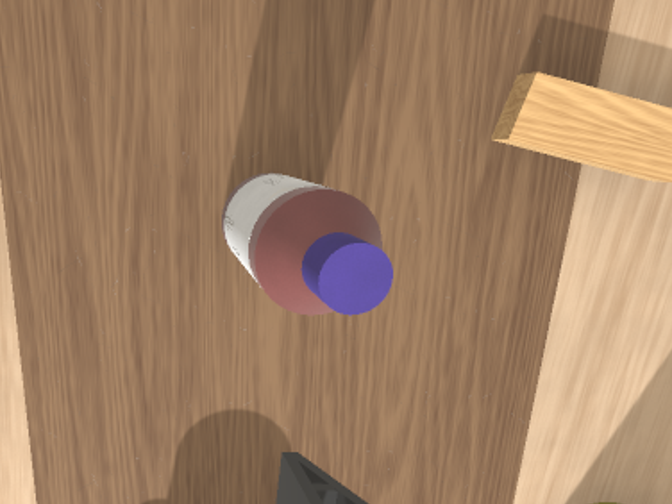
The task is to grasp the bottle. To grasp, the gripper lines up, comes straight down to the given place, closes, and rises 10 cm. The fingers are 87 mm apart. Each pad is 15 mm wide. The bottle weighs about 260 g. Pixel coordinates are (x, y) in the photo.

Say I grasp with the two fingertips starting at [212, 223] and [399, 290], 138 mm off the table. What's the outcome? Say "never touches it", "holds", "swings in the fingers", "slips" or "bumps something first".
holds
